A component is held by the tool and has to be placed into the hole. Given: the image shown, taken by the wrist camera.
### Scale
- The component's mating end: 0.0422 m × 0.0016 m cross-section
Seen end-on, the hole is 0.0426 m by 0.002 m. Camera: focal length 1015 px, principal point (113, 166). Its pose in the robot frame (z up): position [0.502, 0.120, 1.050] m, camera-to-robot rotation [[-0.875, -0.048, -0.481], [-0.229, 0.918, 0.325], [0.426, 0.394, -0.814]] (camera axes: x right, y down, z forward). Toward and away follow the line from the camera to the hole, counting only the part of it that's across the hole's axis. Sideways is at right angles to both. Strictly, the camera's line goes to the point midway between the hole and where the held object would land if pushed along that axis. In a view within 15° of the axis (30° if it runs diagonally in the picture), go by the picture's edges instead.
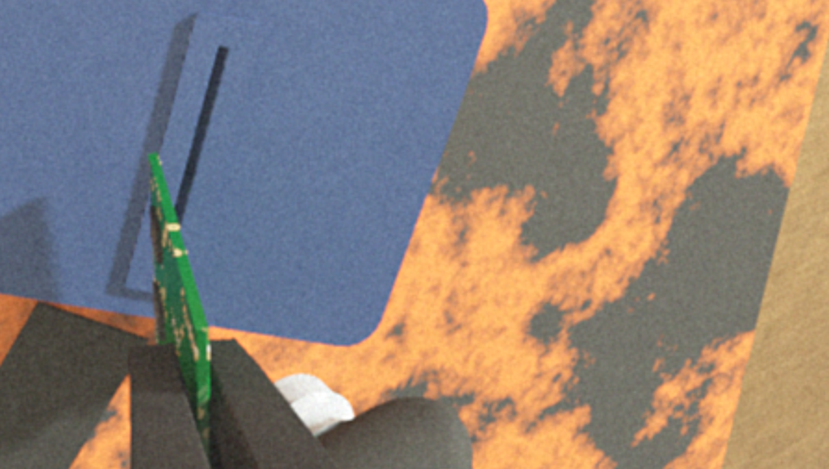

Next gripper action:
Swing the component's tail end 3° to the right, pivoting on its leading end. Twist it 16° clockwise, as seen from its tail end. Move the component 12.6 mm to the right and 13.4 mm nearer to the camera. Then slide it straight in.
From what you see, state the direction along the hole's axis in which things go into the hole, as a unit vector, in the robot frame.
[-0.33, 0.00, -0.94]
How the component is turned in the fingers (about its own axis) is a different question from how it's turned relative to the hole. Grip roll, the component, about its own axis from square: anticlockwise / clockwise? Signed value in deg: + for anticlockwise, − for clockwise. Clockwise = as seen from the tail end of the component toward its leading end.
0
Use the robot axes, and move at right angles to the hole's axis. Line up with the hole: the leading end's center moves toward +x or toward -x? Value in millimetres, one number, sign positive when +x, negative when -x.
-2.5
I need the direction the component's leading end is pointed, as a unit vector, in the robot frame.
[-0.37, -0.04, -0.93]
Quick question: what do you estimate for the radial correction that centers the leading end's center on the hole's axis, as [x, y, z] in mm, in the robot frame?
[-2.5, -18.2, 0.9]
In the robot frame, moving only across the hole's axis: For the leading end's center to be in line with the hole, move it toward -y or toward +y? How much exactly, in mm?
18.2 mm -y
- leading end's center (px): (156, 262)
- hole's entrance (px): (192, 162)
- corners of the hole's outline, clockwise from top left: (218, 46), (229, 48), (167, 269), (157, 268)
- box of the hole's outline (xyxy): [157, 46, 229, 269]
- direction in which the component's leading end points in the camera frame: [-0.07, -0.38, 0.92]
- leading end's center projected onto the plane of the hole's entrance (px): (153, 251)
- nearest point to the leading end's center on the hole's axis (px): (196, 171)
